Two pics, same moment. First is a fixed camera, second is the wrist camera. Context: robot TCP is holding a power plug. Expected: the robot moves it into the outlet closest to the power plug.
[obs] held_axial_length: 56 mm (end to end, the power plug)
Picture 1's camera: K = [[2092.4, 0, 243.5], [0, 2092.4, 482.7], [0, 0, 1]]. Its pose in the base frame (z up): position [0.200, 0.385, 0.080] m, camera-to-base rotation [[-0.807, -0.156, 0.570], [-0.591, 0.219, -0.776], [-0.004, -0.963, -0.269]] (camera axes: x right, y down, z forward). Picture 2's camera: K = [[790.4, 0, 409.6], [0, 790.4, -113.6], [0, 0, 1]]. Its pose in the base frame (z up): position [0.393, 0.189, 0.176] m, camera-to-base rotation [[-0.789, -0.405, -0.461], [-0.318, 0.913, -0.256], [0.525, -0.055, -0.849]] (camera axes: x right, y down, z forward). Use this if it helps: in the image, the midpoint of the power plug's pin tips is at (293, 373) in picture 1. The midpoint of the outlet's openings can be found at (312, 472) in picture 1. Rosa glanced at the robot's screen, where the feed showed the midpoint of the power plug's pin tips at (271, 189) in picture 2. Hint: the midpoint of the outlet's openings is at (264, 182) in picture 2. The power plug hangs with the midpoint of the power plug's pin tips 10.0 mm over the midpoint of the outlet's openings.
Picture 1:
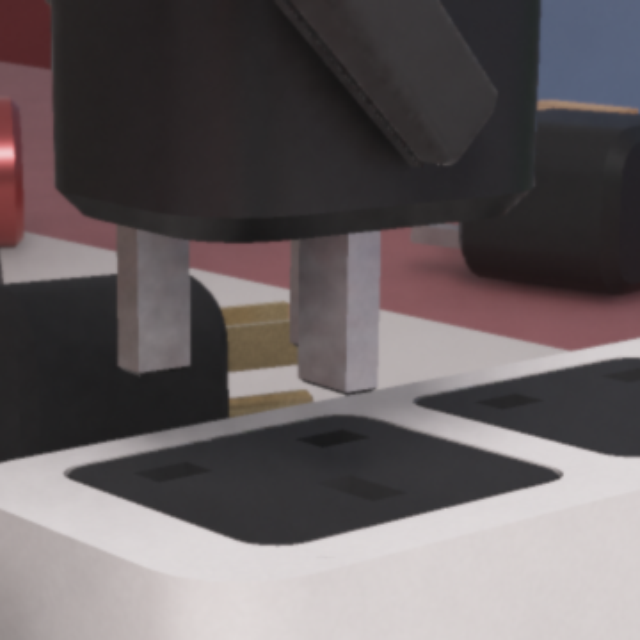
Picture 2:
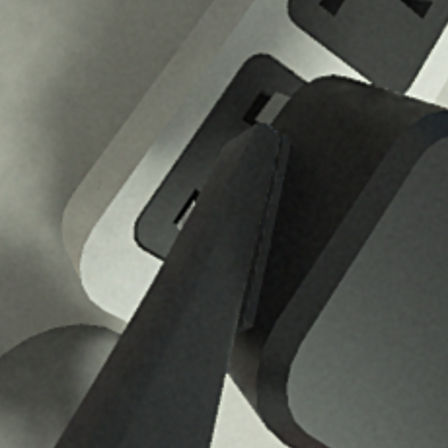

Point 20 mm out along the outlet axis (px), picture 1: (313, 282)
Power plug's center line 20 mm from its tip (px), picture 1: (295, 180)
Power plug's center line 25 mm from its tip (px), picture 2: (330, 230)
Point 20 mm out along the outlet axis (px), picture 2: (305, 212)
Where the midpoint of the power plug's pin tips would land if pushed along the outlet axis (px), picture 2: (252, 176)
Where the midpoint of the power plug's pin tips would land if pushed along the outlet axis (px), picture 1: (293, 467)
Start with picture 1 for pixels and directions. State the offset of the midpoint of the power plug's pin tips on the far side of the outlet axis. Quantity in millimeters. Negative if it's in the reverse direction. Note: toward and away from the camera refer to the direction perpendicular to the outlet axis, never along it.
2
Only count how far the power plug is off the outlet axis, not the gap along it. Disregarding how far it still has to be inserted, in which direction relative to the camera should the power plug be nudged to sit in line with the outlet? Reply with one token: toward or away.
toward
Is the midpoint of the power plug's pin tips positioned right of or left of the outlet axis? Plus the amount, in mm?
2 mm left
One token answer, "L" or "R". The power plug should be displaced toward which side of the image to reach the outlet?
R
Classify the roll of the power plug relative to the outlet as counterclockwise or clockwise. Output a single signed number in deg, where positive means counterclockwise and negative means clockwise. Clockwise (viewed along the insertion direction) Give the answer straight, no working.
-4
